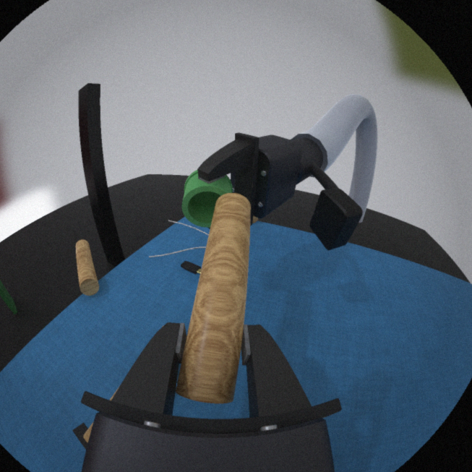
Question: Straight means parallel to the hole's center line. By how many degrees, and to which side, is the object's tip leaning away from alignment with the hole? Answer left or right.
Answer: 9 degrees, right

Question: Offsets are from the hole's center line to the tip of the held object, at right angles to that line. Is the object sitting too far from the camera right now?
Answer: No

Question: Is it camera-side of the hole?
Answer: Yes.

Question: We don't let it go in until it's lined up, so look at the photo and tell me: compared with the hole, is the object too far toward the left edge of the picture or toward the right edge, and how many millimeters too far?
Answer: Toward the right edge, 20.1 mm

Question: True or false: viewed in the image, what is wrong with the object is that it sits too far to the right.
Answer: True

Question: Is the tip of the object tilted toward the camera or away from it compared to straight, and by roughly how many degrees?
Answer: Toward the camera, 5°
